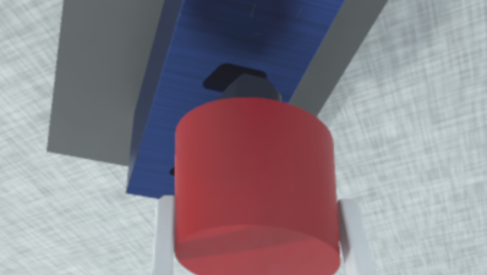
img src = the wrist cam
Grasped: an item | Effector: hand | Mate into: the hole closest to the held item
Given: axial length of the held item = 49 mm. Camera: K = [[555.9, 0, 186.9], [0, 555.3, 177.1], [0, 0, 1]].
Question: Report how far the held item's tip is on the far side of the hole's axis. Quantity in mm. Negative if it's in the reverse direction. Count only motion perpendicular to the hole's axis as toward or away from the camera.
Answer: -5
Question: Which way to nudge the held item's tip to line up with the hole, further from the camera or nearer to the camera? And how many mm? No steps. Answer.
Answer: 5 mm further
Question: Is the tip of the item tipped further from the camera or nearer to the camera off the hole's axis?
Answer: nearer
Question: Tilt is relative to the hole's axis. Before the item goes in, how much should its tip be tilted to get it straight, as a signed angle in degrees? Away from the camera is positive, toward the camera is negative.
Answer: +5°
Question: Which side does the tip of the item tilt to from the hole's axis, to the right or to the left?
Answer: right
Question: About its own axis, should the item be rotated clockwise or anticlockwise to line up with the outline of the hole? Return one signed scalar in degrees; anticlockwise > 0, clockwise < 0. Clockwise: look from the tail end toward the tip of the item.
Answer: 1
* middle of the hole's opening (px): (239, 81)
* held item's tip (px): (253, 83)
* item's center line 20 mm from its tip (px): (254, 147)
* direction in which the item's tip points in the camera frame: [0.05, -0.81, 0.58]
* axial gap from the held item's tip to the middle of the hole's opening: 8 mm
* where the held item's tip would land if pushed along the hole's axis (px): (251, 63)
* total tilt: 6 degrees
